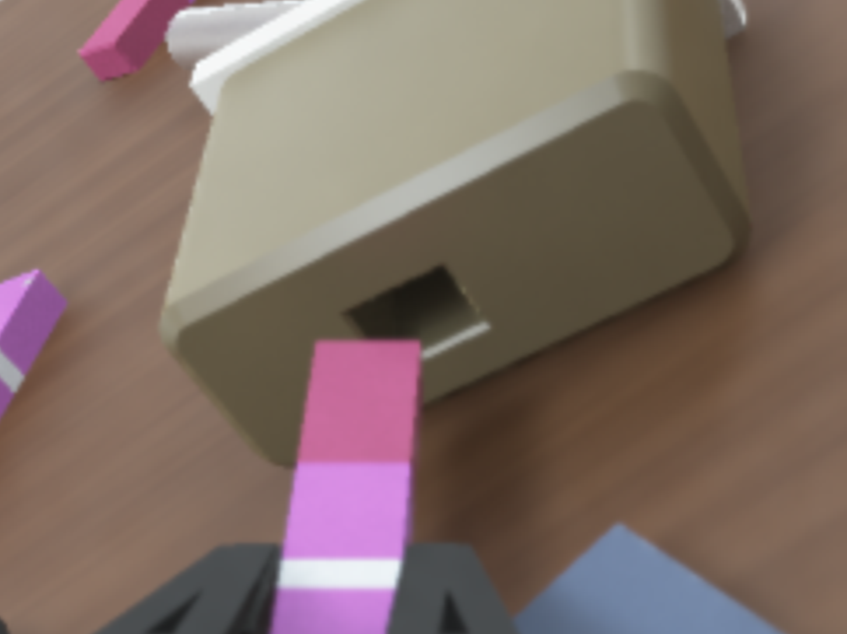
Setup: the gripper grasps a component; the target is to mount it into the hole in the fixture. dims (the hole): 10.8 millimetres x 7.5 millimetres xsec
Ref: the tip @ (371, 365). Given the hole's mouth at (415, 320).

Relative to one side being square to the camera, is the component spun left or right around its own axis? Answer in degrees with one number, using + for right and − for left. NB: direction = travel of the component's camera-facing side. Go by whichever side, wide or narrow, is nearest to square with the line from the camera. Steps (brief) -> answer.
Across its tip, its midline runs from (325, 365) to (416, 365)
Square to the camera, that would run from (325, 359) to (416, 370)
So it's rolled about 9° left
Final answer: -9
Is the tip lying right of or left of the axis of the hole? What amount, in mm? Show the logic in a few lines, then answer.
Tip at (371, 365), hole at (415, 320)
Gap along the axis ≈ 7.9 mm
Pushed straight in, it lands at (376, 316)
Its miss has a component of 38.9 px left
Scale that way ≈ 10.47 px/mm
Offset = 38.9 / 10.47 = 3.7 mm
Final answer: Left, 3.7 mm
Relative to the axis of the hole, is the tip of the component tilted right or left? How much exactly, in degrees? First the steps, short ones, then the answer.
Tip at (371, 365)
30 mm back along its center line: (345, 580)
If it were straight, that would be at (345, 580)
The difference has a component of 0.0 px left
At about 12.34 px/mm, that's 0.0 / 12.34 = 0.0 mm
Its back end leans asin(0.0 / 30) = 0° that way
Final answer: 0 degrees
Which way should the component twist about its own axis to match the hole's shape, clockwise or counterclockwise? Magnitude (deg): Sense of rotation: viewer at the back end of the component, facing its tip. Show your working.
Across its tip, its midline runs from (325, 365) to (416, 365)
Matched to the hole, that would run from (333, 383) to (409, 346)
So it's rolled about 30° clockwise
Final answer: Counterclockwise, 30 degrees
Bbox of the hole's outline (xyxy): [346, 267, 483, 370]
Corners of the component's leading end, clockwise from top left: (323, 342), (415, 342), (417, 387), (327, 387)
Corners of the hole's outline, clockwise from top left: (346, 315), (443, 267), (483, 325), (389, 370)
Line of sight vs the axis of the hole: 34 degrees
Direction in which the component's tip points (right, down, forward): [0.00, -0.68, 0.74]
